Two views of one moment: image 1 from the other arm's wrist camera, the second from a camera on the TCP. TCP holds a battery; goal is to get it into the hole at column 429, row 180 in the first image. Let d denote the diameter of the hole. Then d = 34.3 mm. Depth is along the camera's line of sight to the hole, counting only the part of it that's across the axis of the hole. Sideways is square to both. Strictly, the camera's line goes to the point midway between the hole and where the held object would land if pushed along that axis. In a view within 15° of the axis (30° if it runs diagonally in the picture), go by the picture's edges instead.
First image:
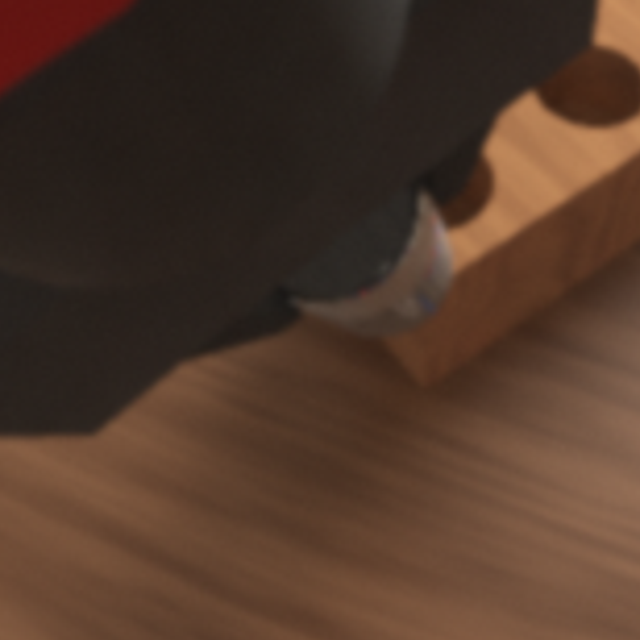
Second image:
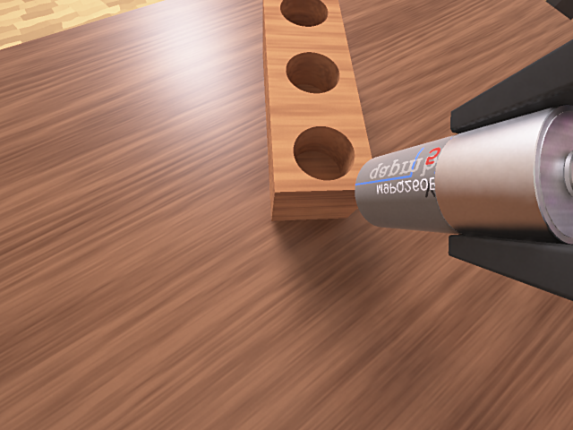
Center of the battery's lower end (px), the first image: [381, 265]
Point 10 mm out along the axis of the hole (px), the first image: [428, 155]
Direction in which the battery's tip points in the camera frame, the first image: [0.09, 0.11, 0.99]
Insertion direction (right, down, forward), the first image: [0.00, 0.51, 0.86]
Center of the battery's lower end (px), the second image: [383, 192]
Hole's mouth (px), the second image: [324, 152]
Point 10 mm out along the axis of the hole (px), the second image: [328, 141]
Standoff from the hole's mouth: 13.1 mm
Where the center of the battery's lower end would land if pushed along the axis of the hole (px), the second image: [371, 202]
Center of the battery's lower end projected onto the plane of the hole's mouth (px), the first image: [384, 296]
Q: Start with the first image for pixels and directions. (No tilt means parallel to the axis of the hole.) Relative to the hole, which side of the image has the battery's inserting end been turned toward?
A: Right
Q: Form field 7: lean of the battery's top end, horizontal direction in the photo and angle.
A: Left, 7°
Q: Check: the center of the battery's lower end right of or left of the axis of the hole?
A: Left
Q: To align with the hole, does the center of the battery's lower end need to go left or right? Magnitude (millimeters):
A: Right, 12.8 mm
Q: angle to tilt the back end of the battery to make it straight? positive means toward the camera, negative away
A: -24°
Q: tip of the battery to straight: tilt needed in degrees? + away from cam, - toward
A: -24°
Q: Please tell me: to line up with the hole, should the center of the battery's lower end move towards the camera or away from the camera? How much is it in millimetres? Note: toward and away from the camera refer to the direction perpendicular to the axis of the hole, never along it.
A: Away, 34.5 mm
